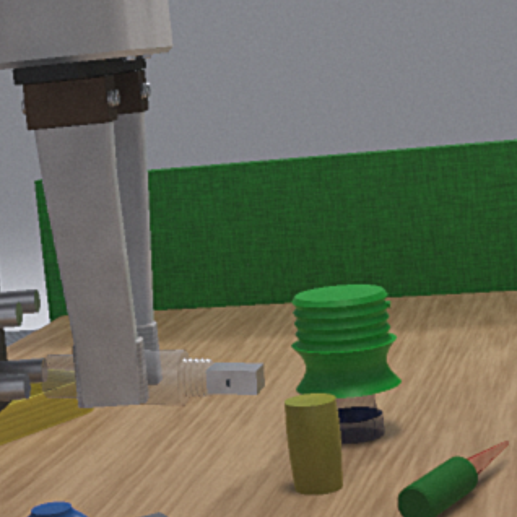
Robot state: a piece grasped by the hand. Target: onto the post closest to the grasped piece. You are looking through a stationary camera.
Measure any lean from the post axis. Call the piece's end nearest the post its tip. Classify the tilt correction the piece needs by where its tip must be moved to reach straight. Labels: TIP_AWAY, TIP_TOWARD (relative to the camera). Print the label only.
TIP_TOWARD
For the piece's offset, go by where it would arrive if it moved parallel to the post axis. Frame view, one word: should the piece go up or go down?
up
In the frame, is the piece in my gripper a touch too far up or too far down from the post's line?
down
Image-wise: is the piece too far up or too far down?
Too far down
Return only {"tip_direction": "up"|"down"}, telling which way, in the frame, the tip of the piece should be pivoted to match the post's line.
{"tip_direction": "down"}
